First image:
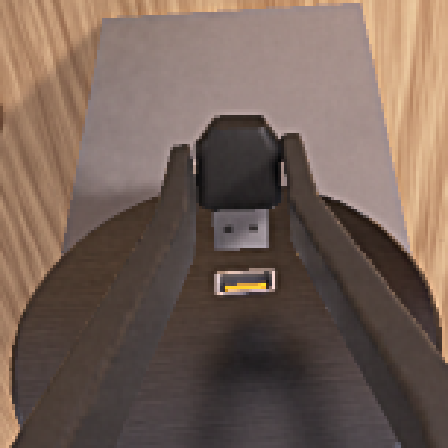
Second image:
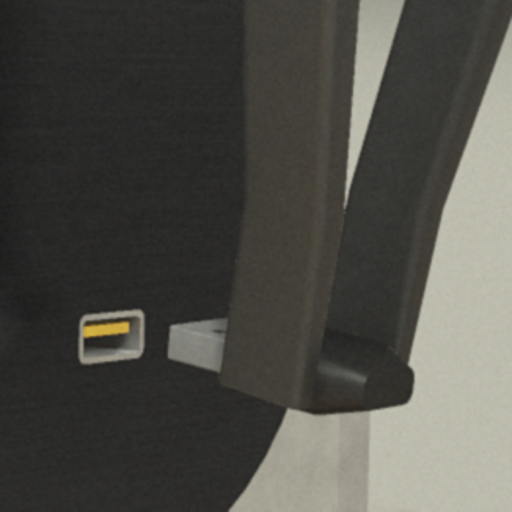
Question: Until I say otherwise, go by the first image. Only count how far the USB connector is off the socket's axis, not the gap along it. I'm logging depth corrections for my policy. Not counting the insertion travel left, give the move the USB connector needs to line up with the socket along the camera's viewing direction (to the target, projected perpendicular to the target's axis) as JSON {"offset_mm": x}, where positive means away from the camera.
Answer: {"offset_mm": 1.1}

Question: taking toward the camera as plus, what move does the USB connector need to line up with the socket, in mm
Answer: -1.1 mm

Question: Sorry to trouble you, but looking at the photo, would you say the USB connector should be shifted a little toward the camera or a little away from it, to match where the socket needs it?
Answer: away

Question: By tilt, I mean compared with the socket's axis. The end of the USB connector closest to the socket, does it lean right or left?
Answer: It leans left.

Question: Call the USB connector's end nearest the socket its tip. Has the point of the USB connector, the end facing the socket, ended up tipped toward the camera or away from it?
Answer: Toward the camera

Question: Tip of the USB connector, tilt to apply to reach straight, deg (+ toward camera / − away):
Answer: -6°
